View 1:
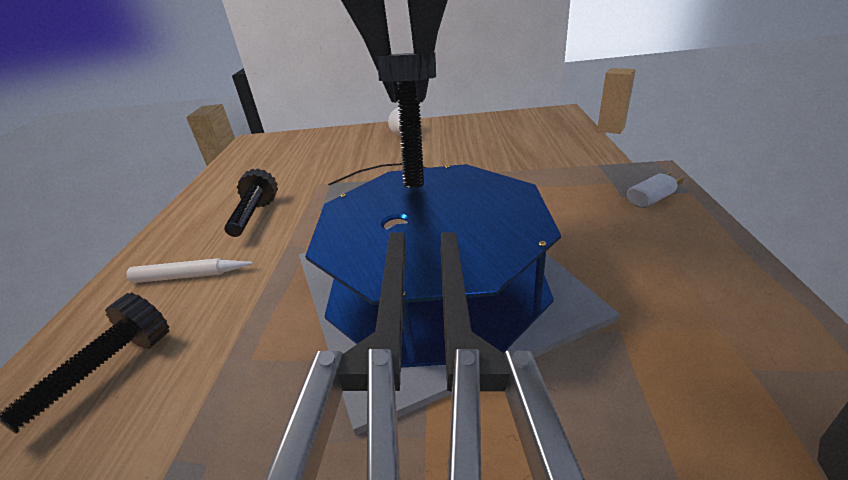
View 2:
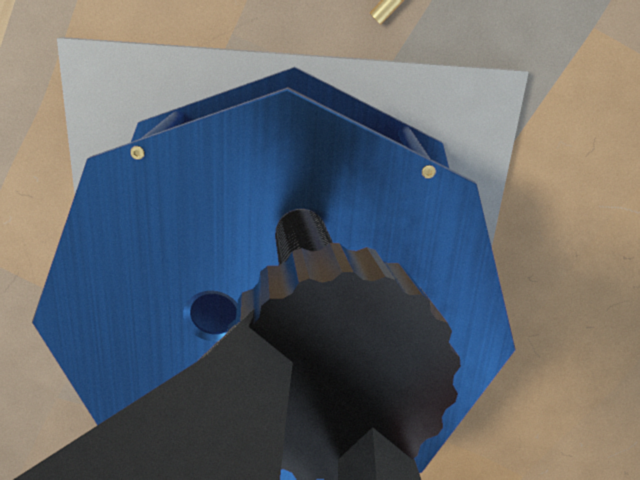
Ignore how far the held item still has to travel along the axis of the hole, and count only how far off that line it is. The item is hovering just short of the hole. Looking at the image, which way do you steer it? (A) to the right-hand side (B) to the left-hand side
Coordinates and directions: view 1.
B
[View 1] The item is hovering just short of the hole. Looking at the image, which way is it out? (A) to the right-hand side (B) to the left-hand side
A
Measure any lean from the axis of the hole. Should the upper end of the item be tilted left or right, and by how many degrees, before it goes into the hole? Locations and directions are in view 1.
Left, 3.5 degrees
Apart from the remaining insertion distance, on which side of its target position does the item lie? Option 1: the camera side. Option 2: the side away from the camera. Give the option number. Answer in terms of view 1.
2
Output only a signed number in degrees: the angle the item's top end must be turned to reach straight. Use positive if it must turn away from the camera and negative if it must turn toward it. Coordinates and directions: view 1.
-8.7
